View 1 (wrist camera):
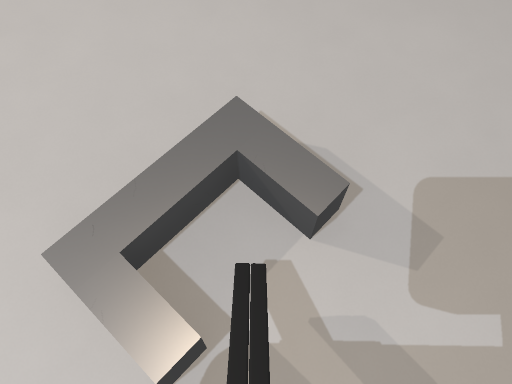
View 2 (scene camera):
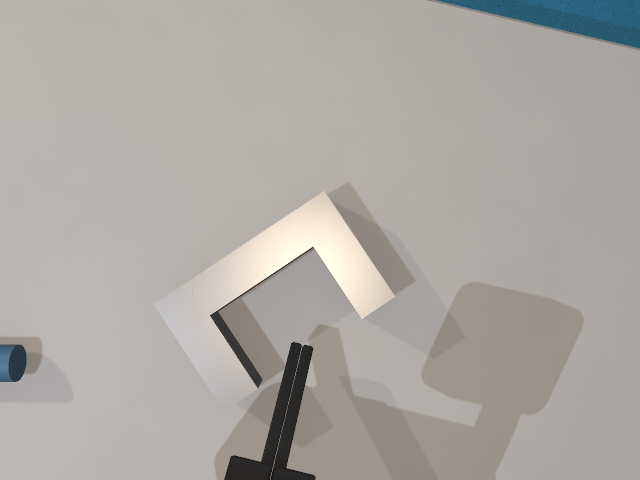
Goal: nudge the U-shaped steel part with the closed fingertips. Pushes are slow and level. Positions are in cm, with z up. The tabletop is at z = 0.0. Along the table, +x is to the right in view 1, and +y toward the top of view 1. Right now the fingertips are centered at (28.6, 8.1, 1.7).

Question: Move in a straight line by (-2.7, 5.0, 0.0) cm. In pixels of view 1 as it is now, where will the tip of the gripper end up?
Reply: (178, 139)

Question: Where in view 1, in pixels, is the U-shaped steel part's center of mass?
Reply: (193, 218)

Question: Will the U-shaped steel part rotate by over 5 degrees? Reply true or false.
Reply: true
